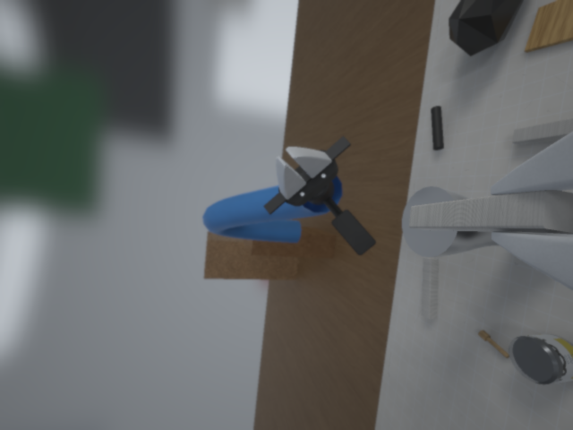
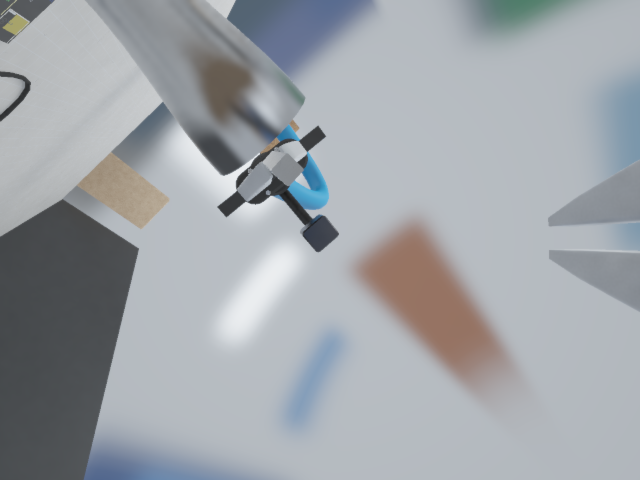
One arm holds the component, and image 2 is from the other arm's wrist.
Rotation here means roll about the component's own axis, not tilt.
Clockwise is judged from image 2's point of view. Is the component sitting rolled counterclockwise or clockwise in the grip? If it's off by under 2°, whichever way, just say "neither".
Counterclockwise
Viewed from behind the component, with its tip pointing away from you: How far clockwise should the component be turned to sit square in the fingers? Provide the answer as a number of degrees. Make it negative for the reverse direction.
-9
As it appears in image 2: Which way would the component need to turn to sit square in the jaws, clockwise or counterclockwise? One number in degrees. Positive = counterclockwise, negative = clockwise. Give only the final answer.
-9
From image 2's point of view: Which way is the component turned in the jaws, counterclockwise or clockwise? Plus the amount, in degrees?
Counterclockwise, 9°
